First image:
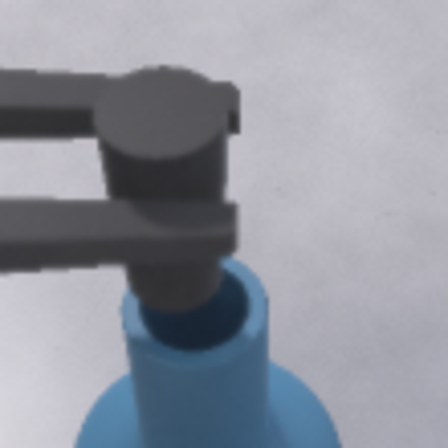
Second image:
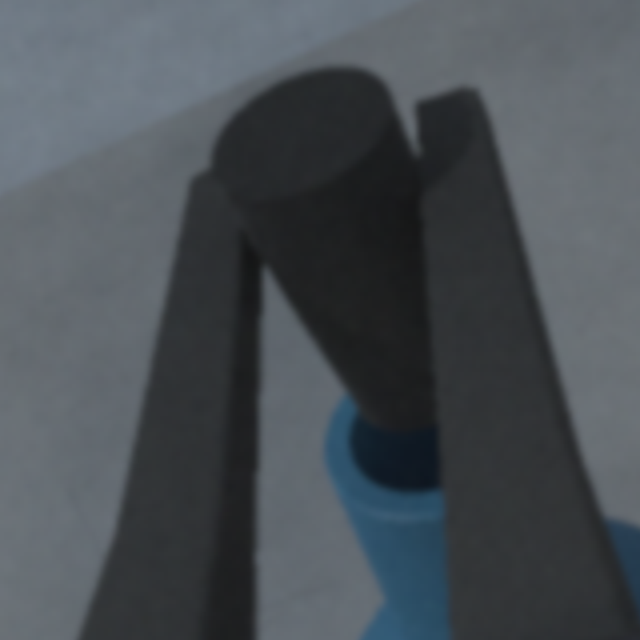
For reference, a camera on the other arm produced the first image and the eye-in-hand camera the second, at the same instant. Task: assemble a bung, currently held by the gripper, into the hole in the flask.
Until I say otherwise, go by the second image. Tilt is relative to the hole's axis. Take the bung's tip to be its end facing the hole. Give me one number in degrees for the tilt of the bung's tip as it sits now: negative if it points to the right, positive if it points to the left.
-3.4°

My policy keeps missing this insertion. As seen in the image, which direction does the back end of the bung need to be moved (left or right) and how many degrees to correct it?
Right, 3.4 degrees

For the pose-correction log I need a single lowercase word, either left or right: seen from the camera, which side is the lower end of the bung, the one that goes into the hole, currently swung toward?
right

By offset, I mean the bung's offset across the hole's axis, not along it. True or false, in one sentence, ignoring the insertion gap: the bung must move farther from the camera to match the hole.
True, it must move farther from the camera.

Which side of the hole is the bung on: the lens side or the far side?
the lens side

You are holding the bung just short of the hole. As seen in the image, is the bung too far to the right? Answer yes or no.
Yes
